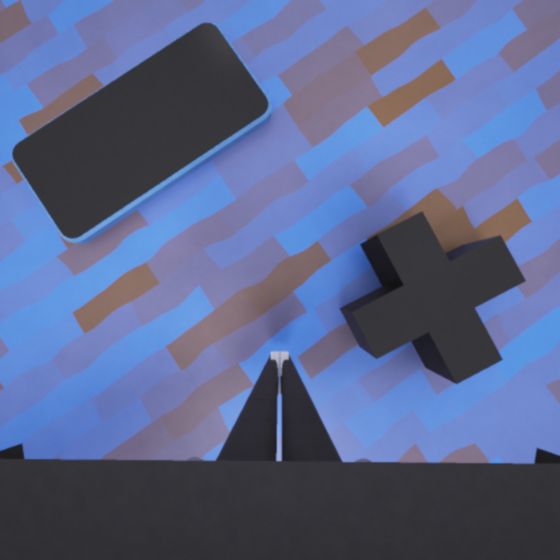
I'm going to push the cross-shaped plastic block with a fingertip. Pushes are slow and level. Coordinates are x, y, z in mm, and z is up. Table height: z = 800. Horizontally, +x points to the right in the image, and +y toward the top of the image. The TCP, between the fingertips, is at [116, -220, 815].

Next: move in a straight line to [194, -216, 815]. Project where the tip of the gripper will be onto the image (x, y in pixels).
[415, 353]

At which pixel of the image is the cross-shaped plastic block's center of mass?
[423, 295]

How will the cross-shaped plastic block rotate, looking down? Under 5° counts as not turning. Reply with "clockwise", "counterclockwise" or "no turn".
counterclockwise

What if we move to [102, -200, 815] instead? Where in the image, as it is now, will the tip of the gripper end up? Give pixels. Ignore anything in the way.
[256, 325]

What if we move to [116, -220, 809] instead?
[279, 356]
